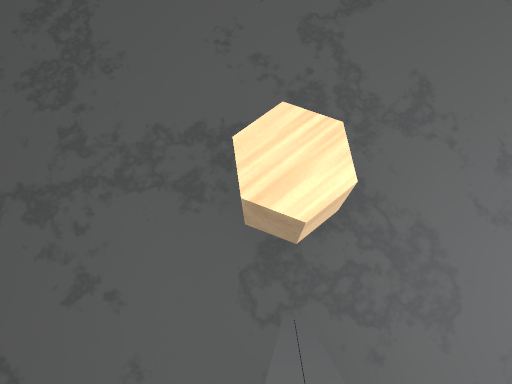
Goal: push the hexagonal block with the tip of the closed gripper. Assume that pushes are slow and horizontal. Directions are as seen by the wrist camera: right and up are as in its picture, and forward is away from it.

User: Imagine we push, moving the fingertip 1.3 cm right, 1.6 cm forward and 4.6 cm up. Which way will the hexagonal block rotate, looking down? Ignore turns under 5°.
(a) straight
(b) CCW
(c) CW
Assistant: b

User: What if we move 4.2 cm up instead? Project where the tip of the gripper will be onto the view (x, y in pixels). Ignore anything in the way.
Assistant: (293, 188)
